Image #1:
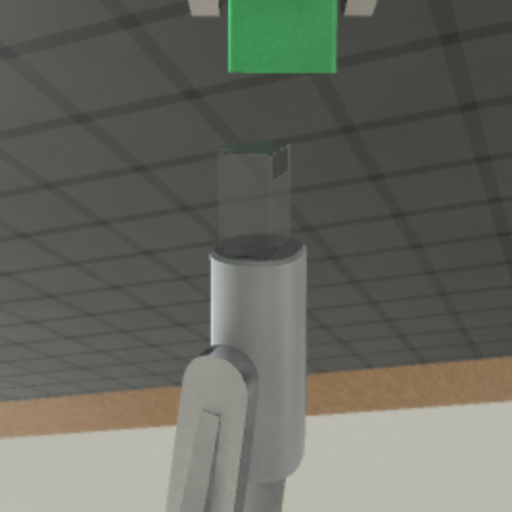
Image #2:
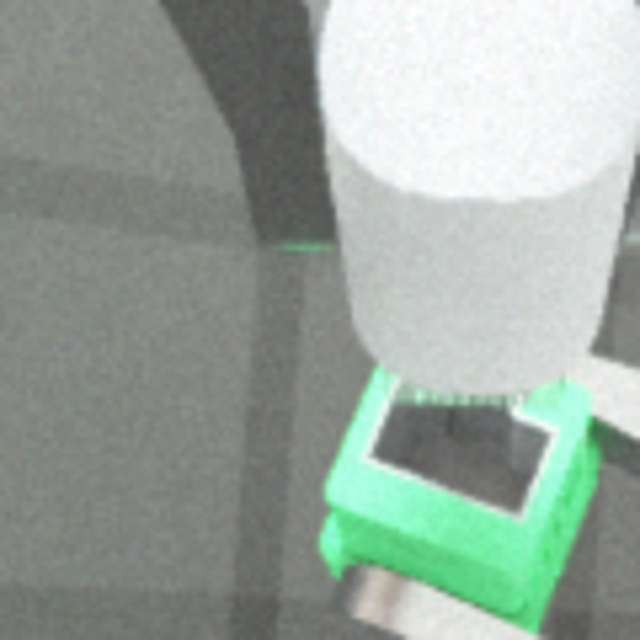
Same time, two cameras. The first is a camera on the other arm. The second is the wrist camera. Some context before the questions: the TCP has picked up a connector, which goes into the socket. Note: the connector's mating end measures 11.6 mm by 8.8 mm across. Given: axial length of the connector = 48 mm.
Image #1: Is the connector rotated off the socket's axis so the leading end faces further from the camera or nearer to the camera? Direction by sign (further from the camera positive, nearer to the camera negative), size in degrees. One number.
1

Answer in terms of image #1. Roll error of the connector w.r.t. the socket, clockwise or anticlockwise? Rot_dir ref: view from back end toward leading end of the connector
anticlockwise

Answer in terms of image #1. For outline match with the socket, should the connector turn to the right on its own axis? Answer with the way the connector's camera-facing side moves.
yes
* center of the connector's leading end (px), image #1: x=258, y=147
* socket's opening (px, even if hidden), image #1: x=280, y=69
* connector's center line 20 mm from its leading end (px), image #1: x=259, y=279
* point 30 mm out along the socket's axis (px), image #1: x=277, y=269
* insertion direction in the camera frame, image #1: [0.01, -0.99, -0.11]
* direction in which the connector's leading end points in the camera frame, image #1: [0.00, -0.99, -0.10]
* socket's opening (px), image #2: x=460, y=444
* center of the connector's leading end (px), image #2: x=475, y=359
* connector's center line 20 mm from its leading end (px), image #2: x=477, y=261
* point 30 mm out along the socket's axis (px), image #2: x=458, y=311
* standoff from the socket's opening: 11.5 mm
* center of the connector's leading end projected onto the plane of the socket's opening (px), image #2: x=474, y=406
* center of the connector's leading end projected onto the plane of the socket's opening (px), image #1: x=259, y=69

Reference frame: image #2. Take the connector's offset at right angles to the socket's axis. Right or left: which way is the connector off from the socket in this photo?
It's off to the right.

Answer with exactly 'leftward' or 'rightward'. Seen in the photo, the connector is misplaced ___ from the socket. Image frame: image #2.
rightward
